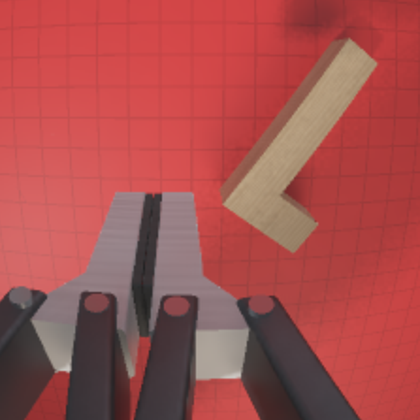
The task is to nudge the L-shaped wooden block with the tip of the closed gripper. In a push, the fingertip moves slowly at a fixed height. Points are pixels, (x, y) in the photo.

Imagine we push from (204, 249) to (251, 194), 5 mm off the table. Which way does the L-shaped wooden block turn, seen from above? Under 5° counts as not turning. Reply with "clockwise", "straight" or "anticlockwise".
straight
